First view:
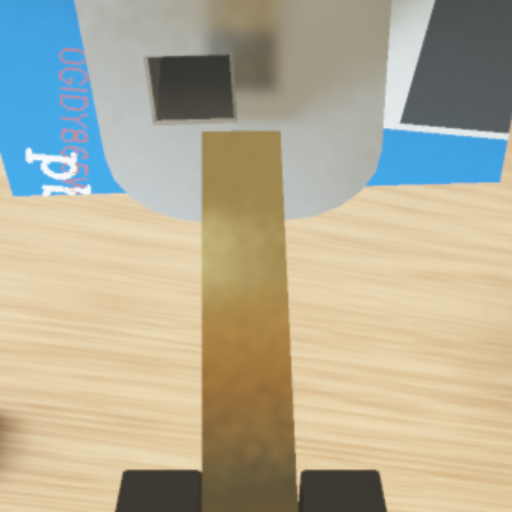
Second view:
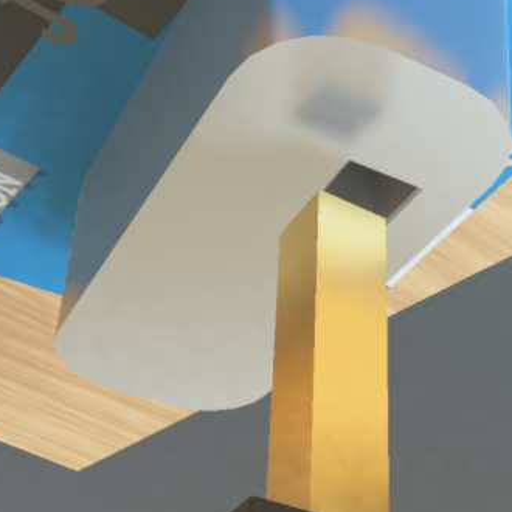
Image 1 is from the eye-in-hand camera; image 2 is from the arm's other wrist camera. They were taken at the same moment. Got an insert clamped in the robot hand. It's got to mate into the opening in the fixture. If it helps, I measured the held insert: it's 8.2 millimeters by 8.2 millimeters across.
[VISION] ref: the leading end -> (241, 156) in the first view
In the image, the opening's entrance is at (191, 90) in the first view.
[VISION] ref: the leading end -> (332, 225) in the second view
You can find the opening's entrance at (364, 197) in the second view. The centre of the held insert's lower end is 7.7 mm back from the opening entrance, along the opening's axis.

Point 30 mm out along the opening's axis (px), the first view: (181, 302)
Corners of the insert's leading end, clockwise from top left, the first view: (201, 130), (280, 129), (278, 181), (204, 182)
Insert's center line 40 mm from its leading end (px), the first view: (249, 497)
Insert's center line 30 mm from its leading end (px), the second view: (327, 468)
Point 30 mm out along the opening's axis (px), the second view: (356, 433)
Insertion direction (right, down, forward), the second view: [0.04, -0.89, 0.46]
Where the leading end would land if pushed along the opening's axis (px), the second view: (335, 168)
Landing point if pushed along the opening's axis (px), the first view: (241, 108)
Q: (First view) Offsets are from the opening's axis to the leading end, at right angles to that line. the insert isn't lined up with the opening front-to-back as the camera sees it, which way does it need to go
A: forward, toward the camera
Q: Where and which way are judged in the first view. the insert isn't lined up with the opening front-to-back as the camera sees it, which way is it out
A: back, away from the camera
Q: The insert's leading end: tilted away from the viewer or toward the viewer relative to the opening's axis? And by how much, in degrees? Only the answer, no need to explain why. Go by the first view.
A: Toward, 5 degrees
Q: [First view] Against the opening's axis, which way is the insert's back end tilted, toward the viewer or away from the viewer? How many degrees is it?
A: Away, 5 degrees
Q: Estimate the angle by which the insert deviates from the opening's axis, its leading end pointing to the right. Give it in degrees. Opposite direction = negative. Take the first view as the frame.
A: -2
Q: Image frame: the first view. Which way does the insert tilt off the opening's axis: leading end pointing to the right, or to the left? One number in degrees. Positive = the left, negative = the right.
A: 2
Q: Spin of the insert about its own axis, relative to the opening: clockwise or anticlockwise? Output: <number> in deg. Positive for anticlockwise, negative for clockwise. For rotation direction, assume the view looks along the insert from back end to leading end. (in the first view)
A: -2
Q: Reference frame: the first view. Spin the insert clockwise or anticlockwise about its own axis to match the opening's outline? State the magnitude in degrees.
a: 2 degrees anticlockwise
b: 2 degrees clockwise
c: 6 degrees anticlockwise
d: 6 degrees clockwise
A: a
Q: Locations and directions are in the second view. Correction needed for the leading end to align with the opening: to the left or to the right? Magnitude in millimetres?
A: Right, 3.5 mm
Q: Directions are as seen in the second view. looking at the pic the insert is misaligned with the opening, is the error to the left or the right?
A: to the left
